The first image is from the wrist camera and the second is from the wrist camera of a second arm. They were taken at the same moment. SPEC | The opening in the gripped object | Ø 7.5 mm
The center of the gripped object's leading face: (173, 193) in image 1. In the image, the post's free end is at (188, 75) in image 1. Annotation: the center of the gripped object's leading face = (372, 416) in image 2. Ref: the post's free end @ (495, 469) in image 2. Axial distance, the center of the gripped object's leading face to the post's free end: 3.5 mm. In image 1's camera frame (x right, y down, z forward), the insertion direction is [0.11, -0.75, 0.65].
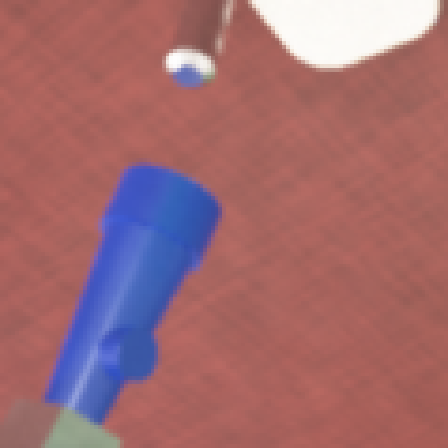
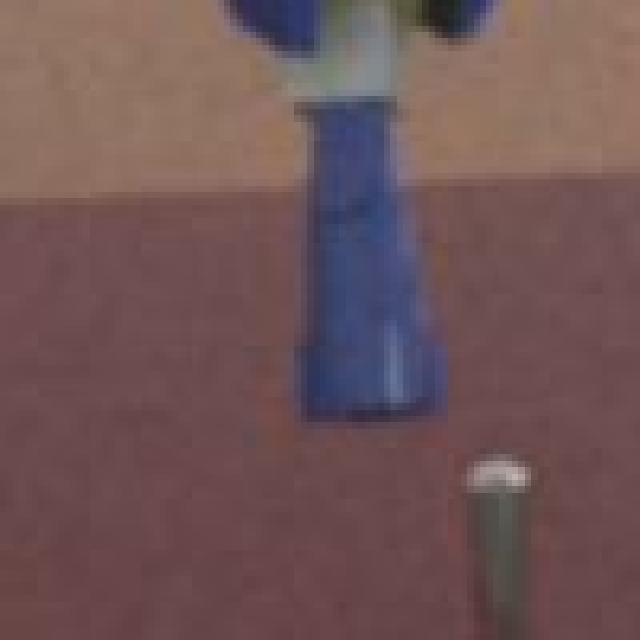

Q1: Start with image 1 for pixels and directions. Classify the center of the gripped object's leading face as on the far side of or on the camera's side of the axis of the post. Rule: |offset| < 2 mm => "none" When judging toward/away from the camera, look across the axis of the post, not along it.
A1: Far side

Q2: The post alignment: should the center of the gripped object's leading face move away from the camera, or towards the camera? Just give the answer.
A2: Towards

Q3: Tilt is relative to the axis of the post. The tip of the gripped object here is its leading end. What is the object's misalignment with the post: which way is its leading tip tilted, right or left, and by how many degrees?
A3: Right, 9 degrees

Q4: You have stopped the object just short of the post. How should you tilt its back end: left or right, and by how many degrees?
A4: Right, 9°

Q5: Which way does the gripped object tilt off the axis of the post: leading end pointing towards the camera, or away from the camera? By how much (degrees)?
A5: Towards, 17°

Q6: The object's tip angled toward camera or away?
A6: toward
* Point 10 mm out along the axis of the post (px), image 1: (175, 123)
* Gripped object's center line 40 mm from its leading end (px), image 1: (66, 426)
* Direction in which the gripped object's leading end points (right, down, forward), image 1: [0.34, -0.84, 0.42]
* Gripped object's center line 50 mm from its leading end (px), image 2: (342, 26)
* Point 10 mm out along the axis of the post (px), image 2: (491, 385)
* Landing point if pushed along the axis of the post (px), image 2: (374, 444)
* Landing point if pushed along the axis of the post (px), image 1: (177, 177)

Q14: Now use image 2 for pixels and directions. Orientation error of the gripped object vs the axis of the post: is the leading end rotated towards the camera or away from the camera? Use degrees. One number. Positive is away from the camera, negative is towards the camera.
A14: -19

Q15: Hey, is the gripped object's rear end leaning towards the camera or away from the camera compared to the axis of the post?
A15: Away
